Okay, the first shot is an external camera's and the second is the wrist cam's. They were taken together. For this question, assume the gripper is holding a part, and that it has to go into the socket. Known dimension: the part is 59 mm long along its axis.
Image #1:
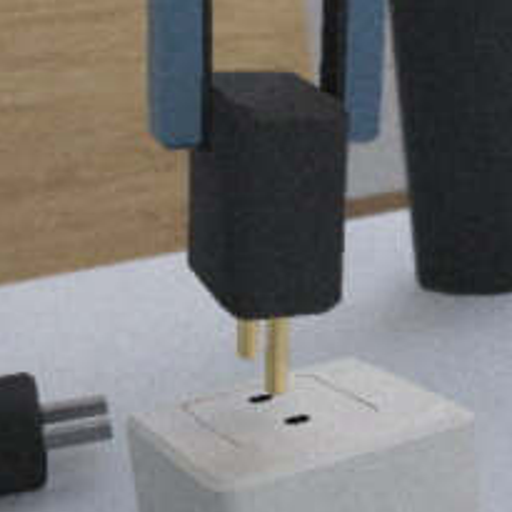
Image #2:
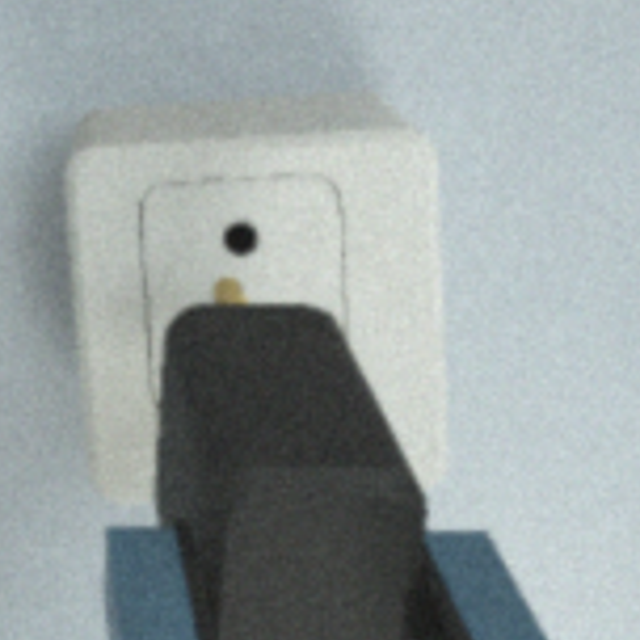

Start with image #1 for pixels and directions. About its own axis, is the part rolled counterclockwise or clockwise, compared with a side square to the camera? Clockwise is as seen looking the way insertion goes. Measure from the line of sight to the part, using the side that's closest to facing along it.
counterclockwise
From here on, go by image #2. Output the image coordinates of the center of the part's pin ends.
[222, 347]
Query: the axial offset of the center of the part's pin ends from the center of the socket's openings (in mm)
9.7
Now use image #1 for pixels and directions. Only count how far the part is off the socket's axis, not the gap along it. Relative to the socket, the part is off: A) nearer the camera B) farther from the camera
A
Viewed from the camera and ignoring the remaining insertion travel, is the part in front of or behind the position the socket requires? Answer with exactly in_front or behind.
in_front
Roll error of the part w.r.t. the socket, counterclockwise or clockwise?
clockwise
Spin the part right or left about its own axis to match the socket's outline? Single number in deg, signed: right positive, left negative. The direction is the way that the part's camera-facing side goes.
6
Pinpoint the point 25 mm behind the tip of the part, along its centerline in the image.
[263, 256]
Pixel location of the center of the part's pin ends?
[261, 373]
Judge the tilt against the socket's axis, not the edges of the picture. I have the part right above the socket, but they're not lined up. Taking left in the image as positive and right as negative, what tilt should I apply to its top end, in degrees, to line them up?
8°
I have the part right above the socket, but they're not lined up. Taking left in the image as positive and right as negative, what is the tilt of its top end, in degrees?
-8°
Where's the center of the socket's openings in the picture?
[278, 408]
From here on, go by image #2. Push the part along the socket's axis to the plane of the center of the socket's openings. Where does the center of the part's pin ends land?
[218, 325]
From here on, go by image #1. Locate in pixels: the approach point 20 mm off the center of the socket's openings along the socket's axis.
[266, 316]
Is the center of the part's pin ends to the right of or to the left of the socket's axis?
left
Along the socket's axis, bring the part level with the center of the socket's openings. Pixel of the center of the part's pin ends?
[267, 418]
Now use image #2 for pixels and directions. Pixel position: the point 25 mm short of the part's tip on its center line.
[253, 441]
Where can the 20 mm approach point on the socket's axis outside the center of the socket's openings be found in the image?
[256, 343]
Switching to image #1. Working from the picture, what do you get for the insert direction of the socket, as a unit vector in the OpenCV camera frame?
[0.07, 0.97, 0.24]
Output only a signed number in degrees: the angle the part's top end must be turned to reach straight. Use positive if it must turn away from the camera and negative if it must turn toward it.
7
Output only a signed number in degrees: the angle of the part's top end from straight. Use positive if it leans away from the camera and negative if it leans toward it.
-7
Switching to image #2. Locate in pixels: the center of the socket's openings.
[244, 298]
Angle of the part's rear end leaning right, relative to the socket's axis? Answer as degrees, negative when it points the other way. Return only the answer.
3
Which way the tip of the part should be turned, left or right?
It should be turned to the right.
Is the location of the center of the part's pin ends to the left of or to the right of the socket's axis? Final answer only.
left
